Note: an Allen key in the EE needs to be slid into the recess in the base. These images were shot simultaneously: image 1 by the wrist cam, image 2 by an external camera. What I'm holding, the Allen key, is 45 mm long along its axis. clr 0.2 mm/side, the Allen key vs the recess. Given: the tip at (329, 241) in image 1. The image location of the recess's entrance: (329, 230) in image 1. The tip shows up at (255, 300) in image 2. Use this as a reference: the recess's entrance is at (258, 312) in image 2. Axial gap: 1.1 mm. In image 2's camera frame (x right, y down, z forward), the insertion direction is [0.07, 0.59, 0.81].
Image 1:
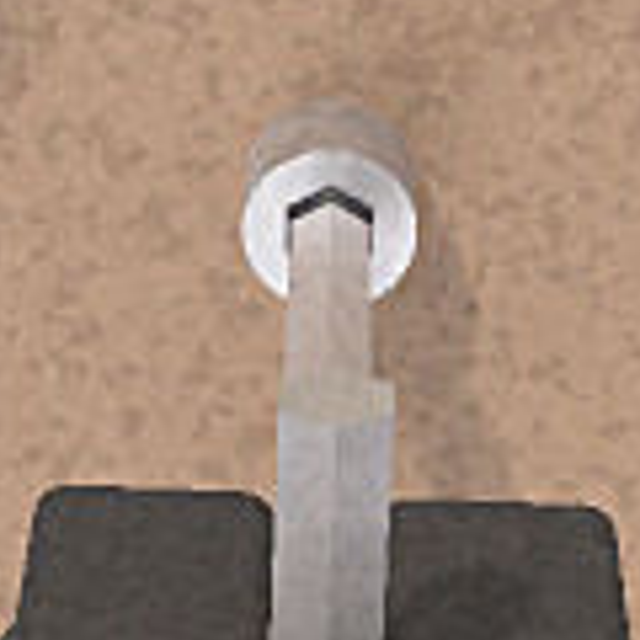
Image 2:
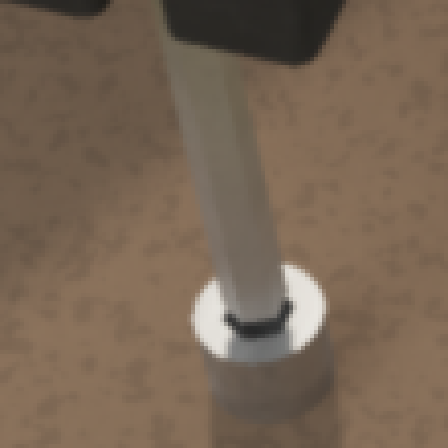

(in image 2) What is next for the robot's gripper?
It's lined up and straight, so guide it straight in.
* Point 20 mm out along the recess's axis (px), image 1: (324, 463)
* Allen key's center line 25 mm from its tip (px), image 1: (322, 548)
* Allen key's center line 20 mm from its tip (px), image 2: (201, 56)
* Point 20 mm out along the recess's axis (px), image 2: (204, 70)
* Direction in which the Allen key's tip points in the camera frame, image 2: [0.07, 0.59, 0.81]
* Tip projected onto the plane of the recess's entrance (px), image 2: (258, 312)
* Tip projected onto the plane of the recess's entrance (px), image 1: (329, 230)
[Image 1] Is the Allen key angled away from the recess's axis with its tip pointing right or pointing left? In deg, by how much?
0 deg
